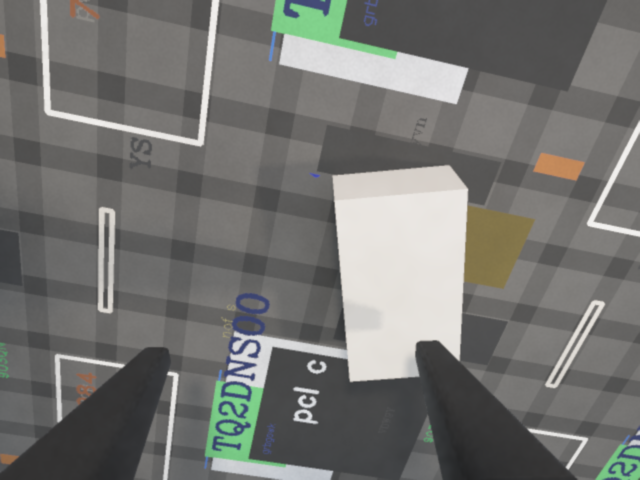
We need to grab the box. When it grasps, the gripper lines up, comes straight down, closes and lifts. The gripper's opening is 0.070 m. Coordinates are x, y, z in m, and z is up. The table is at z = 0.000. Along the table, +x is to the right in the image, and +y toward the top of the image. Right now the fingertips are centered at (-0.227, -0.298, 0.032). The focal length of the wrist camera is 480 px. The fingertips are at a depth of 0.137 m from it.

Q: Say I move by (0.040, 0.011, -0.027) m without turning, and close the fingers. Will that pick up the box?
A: Yes.
